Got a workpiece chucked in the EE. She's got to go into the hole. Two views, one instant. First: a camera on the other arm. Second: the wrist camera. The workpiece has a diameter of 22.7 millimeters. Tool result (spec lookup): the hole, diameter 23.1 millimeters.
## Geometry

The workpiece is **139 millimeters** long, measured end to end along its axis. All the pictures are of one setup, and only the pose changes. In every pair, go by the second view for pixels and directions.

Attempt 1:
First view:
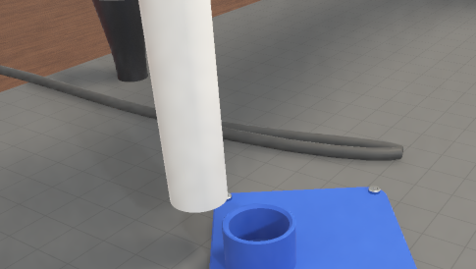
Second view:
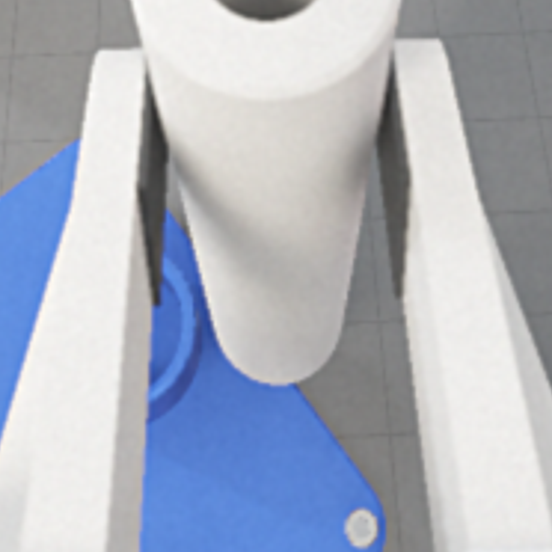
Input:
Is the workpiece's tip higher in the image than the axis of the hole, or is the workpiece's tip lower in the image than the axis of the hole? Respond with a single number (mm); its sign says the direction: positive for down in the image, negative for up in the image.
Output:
-1

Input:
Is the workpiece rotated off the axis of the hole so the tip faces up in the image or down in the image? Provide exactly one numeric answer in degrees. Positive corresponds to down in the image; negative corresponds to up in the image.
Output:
0

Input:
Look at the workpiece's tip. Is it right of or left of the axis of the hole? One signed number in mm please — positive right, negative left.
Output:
29

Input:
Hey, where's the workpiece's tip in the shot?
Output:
(278, 311)

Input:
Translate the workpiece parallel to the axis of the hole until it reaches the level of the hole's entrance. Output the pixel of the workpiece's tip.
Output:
(278, 313)

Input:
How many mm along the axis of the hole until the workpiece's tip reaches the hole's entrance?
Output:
2 mm

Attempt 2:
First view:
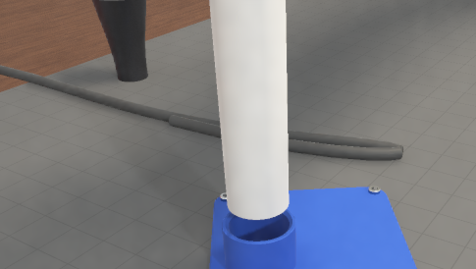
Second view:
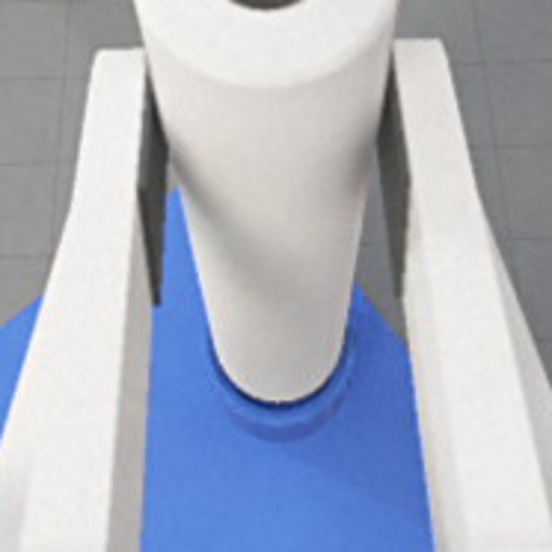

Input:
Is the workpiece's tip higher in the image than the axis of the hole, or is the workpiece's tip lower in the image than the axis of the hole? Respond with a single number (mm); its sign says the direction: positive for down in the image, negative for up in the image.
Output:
0

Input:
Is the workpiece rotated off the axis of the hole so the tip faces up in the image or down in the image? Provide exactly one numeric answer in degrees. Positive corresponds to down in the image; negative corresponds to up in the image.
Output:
0

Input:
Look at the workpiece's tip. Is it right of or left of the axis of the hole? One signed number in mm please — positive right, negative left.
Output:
0

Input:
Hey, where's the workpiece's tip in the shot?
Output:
(278, 327)

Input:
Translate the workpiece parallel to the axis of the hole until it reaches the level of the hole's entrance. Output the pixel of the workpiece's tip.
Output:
(278, 338)

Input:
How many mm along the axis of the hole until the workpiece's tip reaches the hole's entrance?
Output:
8 mm
